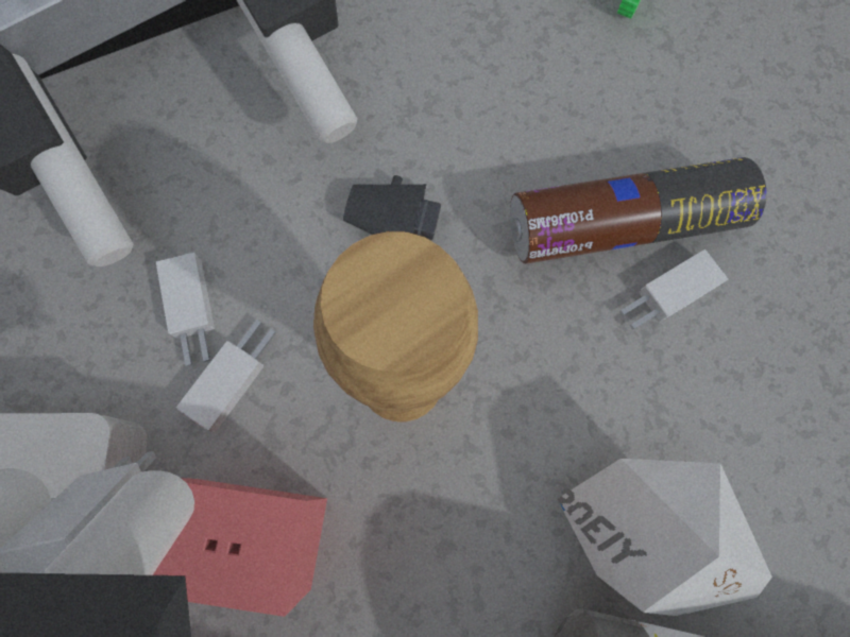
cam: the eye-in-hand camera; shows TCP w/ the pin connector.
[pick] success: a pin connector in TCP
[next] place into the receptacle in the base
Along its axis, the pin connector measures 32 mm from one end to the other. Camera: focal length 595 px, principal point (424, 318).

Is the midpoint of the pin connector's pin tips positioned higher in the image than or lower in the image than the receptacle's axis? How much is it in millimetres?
higher, 18.9 mm
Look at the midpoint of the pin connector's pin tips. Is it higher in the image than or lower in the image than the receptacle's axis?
higher
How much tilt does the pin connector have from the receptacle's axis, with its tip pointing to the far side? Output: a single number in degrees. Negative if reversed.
-4
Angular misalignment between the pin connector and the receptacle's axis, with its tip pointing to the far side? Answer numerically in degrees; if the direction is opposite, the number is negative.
-4
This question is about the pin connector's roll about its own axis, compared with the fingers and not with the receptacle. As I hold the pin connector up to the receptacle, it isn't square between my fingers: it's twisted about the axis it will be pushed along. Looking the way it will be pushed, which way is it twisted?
Counterclockwise
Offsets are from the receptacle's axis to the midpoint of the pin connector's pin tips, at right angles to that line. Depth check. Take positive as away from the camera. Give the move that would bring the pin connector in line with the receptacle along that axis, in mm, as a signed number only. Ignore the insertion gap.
-13.2
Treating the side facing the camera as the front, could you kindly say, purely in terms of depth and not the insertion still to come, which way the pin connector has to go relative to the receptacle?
Toward the front
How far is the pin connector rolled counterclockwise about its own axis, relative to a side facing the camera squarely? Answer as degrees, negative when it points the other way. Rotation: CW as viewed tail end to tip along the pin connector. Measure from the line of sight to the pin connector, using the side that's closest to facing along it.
-31
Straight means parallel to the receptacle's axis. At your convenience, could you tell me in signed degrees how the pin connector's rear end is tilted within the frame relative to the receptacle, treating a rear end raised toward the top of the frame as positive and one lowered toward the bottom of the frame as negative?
-30°
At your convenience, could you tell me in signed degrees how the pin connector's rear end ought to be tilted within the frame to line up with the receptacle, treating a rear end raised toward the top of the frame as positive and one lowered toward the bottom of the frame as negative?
+30°
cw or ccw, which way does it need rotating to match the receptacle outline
cw
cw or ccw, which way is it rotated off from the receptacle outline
ccw
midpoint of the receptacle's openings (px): (222, 546)
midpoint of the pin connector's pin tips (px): (139, 457)
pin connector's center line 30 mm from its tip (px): (48, 552)
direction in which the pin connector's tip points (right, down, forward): [0.00, -0.25, 0.97]
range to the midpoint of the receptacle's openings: 14.3 cm
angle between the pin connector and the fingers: 0 degrees
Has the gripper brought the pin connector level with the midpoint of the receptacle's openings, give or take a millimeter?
no
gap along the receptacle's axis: 12.4 mm
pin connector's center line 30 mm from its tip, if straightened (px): (53, 448)
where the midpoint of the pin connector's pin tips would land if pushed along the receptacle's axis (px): (163, 460)
